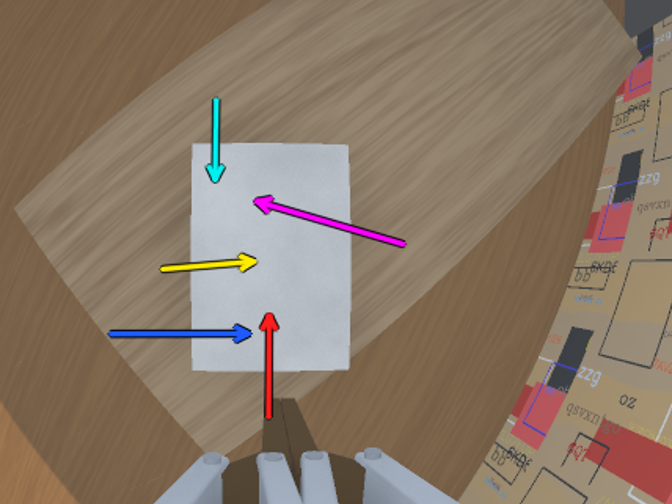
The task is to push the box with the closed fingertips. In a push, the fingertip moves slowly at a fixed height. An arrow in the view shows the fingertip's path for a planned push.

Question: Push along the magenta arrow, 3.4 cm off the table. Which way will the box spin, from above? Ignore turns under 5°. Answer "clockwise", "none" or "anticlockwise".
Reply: anticlockwise
